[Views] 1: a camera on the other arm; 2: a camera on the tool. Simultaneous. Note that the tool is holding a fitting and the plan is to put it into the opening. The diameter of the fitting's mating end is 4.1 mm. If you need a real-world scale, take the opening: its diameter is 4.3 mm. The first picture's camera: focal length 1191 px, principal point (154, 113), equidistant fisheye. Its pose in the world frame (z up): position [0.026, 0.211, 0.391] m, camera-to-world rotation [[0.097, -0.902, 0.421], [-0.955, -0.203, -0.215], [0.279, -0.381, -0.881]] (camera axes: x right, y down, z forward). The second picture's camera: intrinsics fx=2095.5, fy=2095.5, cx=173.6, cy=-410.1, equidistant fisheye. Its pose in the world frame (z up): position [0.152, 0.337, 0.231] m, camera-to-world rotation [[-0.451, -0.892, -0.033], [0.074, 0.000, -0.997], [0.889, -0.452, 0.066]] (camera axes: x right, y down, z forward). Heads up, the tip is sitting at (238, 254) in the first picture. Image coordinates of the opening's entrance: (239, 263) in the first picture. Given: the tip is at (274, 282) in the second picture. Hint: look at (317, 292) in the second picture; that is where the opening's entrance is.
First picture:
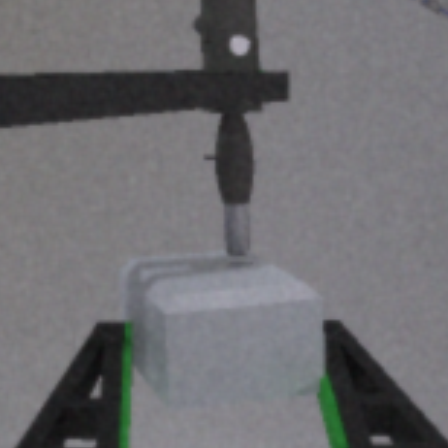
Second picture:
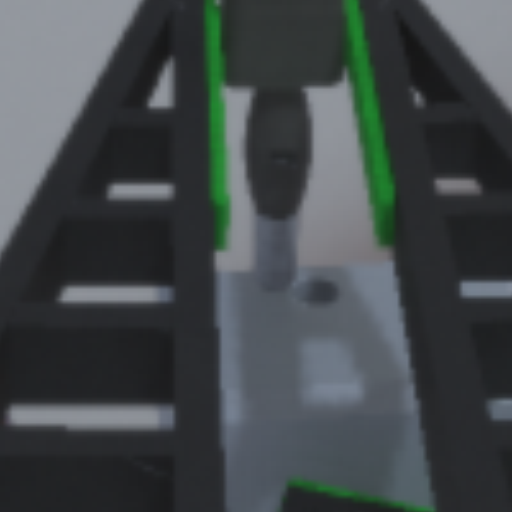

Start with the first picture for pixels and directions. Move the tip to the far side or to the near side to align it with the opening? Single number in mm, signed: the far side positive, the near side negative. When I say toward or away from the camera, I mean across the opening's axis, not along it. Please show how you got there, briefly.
The first picture: tip at (238, 254), opening at (239, 263)
The second picture: tip at (274, 282), opening at (317, 292)
Let g be the gap along the axis, d the offset away from the first picture's camera, and s the offset to the right in the first picture
s ≈ -0.2 mm
In the first picture it looks 1.4 mm out along the axis: 0.98 g + 0.19 d = 1.4
In the second picture it looks -3.9 mm across the axis (right is positive): -0.99 d + 0.12 s = -3.9
Solving: g = 0.7 mm, d = 3.9 mm
Final answer: -3.9
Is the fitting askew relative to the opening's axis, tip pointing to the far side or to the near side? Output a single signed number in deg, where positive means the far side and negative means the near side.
0
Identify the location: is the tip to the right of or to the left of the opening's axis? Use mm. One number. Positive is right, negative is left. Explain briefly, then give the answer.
Tip at (238, 254), opening at (239, 263)
Gap along the axis ≈ 0.7 mm
Pushed straight in, it lands at (238, 259)
Its miss has a component of 1.6 px left
Scale that way ≈ 6.41 px/mm
Offset = 1.6 / 6.41 = 0.2 mm
Final answer: -0.2
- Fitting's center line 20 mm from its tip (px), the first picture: (233, 128)
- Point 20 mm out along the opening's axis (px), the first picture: (234, 134)
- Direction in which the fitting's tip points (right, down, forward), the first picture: [0.05, 1.00, 0.06]
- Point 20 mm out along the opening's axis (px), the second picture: (324, 104)
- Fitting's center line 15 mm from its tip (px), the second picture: (278, 143)
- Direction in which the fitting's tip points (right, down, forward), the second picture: [0.00, 0.97, 0.26]
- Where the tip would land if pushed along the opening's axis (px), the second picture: (274, 289)
